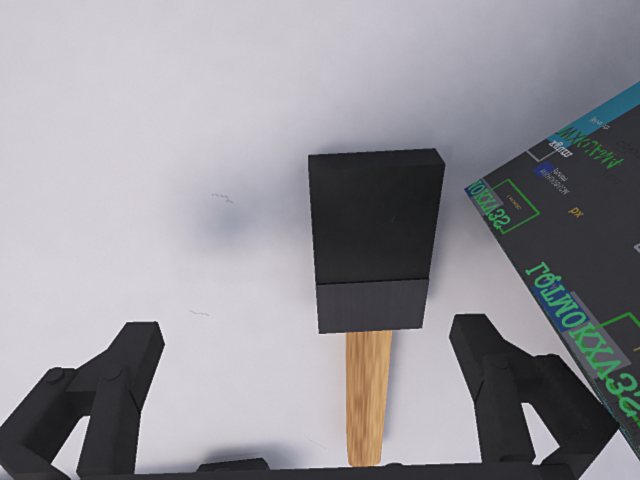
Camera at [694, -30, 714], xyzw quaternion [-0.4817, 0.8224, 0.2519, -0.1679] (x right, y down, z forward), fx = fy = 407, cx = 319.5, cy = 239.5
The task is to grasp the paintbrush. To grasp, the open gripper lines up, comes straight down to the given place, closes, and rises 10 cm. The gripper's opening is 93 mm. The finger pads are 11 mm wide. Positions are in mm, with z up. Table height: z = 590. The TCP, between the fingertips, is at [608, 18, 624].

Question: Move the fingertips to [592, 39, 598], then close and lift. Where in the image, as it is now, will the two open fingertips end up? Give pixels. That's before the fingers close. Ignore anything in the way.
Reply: [166, 325] and [395, 320]

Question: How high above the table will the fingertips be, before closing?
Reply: 8 mm

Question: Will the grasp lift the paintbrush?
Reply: No

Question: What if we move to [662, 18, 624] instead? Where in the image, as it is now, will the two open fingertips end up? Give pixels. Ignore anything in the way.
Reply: [14, 205] and [385, 199]

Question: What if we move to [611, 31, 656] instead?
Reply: [79, 437] and [436, 426]

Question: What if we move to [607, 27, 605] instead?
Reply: [158, 303] and [414, 297]

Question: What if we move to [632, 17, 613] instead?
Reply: [121, 261] and [420, 255]

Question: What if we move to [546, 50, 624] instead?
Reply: [203, 447] and [425, 439]
